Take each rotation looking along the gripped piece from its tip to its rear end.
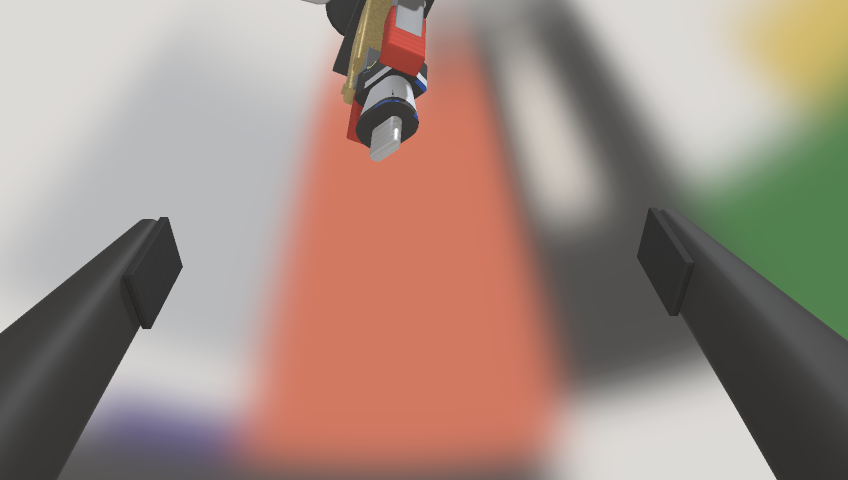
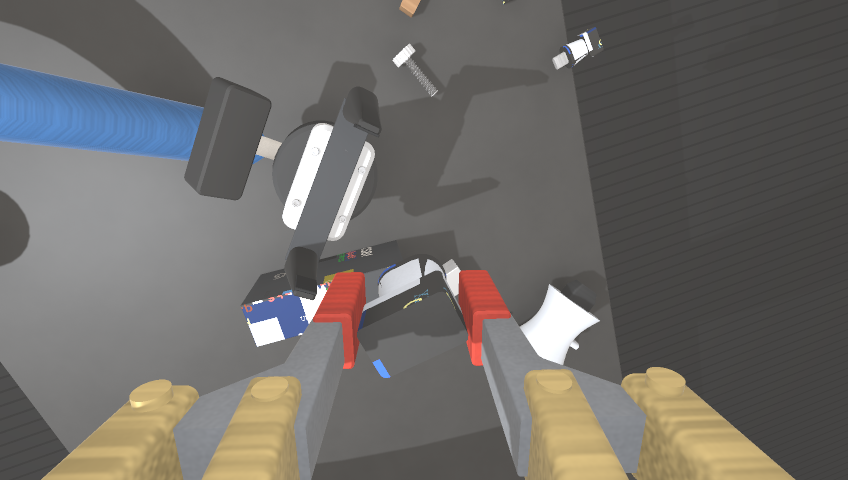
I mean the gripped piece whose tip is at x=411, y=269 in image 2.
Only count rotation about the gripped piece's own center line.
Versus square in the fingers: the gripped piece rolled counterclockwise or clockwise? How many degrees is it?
clockwise, 26°
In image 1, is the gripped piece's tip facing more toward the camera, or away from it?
toward
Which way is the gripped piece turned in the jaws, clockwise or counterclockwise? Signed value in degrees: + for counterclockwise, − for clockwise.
-26
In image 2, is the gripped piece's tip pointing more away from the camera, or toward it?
away
